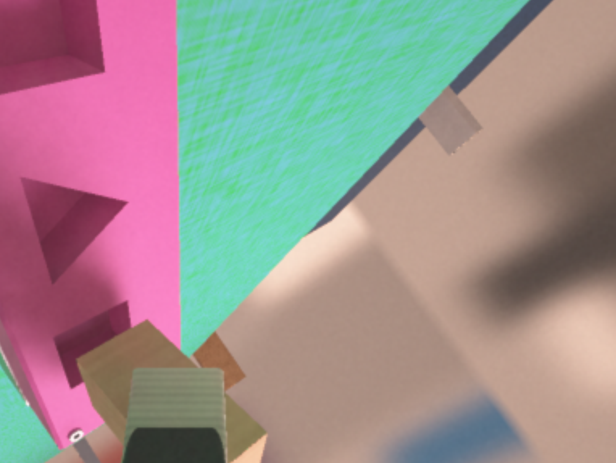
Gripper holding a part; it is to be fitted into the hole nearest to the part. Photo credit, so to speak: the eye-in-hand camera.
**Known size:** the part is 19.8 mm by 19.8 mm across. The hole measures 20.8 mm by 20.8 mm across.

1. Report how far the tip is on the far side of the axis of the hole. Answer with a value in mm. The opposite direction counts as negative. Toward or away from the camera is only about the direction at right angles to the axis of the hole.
1
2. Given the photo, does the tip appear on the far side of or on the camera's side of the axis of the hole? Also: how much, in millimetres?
Far side, 1 mm
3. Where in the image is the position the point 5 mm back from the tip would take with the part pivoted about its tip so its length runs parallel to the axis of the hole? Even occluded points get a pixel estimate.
[129, 375]
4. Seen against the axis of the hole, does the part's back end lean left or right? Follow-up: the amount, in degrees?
0°
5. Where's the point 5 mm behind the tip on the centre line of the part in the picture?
[129, 375]
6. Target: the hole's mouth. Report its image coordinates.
[98, 346]
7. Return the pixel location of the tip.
[118, 363]
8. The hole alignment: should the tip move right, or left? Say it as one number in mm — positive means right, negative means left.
-1
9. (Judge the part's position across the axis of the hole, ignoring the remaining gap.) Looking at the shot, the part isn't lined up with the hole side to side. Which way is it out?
Right
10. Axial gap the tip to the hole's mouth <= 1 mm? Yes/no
No
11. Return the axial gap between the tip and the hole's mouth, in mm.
8 mm
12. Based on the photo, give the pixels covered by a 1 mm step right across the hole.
3.9
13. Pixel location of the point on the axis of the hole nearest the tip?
[114, 364]
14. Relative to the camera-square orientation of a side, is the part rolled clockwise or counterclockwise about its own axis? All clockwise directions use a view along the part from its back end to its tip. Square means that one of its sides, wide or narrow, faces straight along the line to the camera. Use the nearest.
Clockwise
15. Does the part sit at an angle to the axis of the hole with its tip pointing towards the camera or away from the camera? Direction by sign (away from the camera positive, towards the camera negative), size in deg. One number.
0
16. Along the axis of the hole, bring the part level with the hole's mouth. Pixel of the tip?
[102, 345]
